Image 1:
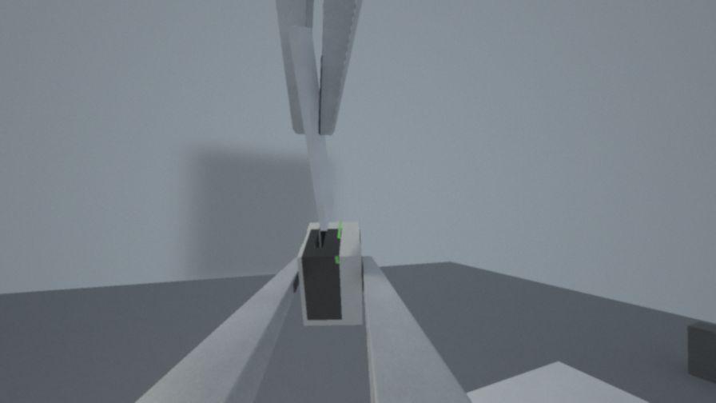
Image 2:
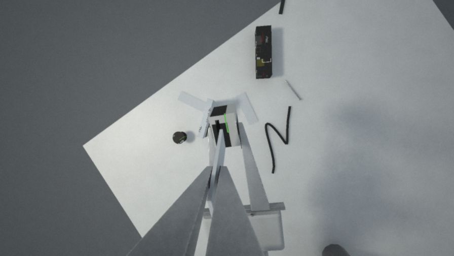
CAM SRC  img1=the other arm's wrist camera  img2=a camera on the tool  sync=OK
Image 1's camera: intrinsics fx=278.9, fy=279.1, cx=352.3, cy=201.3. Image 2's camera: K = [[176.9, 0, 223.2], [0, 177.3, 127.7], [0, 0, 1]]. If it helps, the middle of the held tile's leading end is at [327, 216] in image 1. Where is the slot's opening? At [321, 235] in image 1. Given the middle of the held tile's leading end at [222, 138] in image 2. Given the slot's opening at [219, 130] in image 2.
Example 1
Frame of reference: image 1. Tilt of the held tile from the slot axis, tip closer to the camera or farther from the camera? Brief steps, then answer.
If it were straight, the held tile would be seen about 68° from end-on
It's seen about 58° from end-on
Its tail end leans 68 - 58 = 10° closer to the camera, so its tip points farther from the camera
Answer: farther
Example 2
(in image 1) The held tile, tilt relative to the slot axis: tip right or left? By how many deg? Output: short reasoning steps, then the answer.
Tip at [327, 216]
50 mm back along its center line: [314, 123]
If it were straight, that would be at [322, 120]
The difference has a component of 8.0 px left
At about 2.15 px/mm, that's 8.0 / 2.15 = 3.7 mm
Its tail end leans asin(3.7 / 50) = 4° that way, so its tip points right
Answer: right, 4°
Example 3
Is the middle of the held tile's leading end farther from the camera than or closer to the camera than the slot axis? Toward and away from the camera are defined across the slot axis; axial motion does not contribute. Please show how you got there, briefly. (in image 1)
Image 1: tip at [327, 216], slot at [321, 235]
Image 2: tip at [222, 138], slot at [219, 130]
Let g be the gap along the axis, d the offset away from image 1's camera, and s the offset to the right in image 1
s ≈ 4.2 mm
In image 1 it looks 10.1 mm out along the axis: 0.9 g + 0.43 d - 0.01 s = 10.1
In image 2 it looks 7.8 mm out along the axis: 0.42 g - 0.79 d - 0.45 s = 7.8
Solving: g = 13.7 mm, d = -5.0 mm
Answer: closer
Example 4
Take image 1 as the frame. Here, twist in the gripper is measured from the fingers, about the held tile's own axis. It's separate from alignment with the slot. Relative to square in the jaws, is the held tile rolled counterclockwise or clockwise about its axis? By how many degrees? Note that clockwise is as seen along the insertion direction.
counterclockwise, 5°
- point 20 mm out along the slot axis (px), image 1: [319, 202]
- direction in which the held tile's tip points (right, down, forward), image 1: [0.07, 0.86, 0.50]
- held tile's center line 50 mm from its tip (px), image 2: [217, 172]
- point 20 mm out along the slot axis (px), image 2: [217, 138]
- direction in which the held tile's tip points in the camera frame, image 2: [0.09, -0.57, 0.82]
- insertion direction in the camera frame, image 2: [0.07, -0.40, 0.91]
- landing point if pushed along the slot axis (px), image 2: [223, 133]
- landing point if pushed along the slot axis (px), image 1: [328, 239]
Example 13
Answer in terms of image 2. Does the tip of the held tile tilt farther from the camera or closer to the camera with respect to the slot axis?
closer
